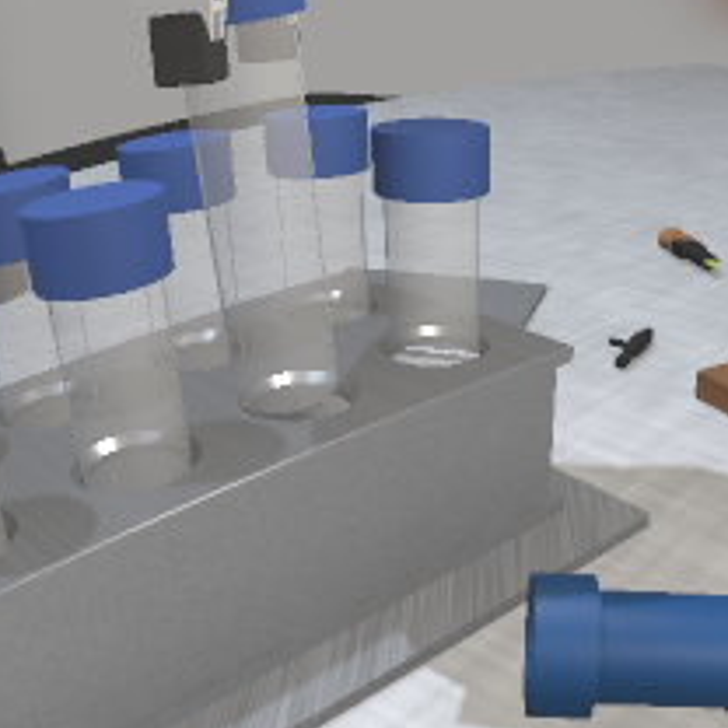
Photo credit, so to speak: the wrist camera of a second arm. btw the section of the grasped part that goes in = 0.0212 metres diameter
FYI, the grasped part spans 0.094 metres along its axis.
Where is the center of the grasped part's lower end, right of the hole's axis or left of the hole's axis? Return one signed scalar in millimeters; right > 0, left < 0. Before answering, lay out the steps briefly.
Tip at [287, 391], hole at [299, 394]
Gap along the axis ≈ 1.4 mm
Pushed straight in, it lands at [288, 397]
Its miss has a component of 11.2 px left
Scale that way ≈ 4.74 px/mm
Offset = 11.2 / 4.74 = 2.4 mm
So: -2.4
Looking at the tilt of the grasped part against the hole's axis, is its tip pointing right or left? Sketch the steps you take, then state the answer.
Tip at [287, 391]
50 mm back along its center line: [255, 165]
If it were straight, that would be at [266, 159]
The difference has a component of 11.8 px left
At about 5.34 px/mm, that's 11.8 / 5.34 = 2.2 mm
Its tail end leans asin(2.2 / 50) = 3° that way, so its tip points right
So: right
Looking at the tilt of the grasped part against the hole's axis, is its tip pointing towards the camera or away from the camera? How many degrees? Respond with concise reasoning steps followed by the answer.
If it were straight, the grasped part would be seen about 66° from end-on
It's seen about 61° from end-on
Its tail end leans 66 - 61 = 5° towards the camera, so its tip points away from the camera
So: away, 5°
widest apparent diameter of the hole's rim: 103 px
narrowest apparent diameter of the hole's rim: 42 px
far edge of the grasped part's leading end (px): [285, 370]
